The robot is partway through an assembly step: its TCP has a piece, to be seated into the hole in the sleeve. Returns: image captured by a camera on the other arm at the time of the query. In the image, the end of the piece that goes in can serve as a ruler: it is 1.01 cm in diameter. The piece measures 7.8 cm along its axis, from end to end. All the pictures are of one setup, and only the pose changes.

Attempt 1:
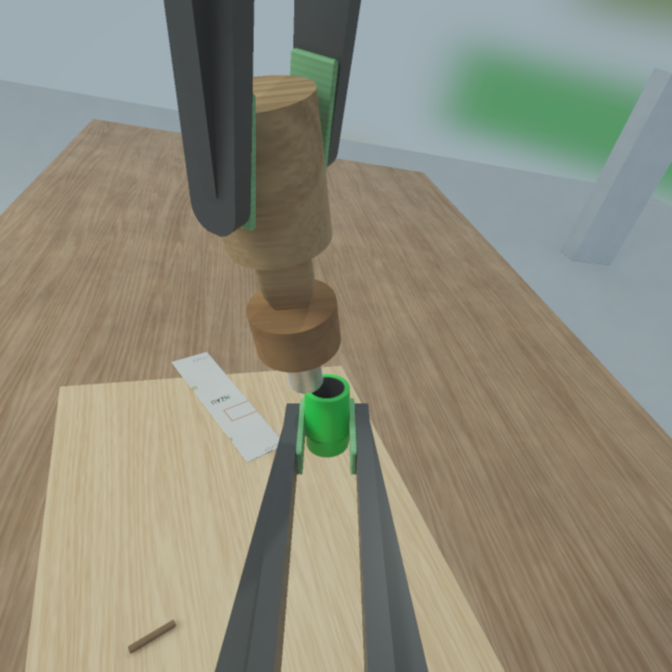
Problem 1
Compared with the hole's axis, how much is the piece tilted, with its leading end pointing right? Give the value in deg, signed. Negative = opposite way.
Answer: 6
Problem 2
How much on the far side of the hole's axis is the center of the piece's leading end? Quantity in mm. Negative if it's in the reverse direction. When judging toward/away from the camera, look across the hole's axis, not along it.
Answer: -8
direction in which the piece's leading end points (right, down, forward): [0.09, 0.74, 0.66]

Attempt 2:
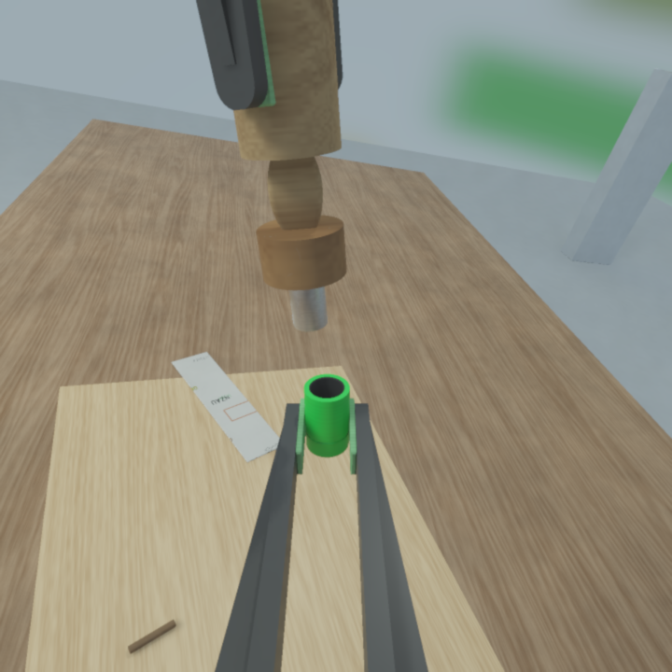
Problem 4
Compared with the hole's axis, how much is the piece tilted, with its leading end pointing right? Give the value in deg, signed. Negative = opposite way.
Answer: 4
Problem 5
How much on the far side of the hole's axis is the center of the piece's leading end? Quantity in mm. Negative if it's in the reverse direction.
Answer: 1
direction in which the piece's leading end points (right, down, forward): [0.07, 0.87, 0.48]

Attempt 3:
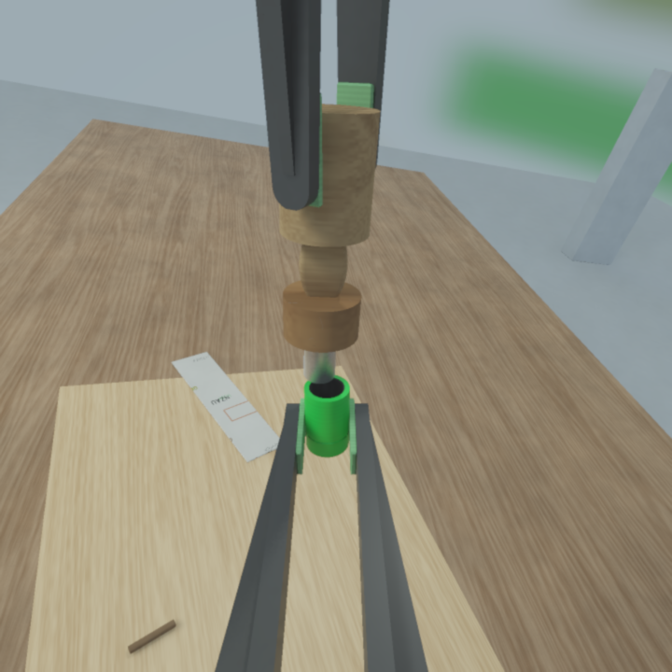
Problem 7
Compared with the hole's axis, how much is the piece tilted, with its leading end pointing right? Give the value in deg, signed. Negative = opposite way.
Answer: -3
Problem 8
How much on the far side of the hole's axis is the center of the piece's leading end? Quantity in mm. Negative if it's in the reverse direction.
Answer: 5
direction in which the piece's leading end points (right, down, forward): [-0.05, 0.87, 0.50]
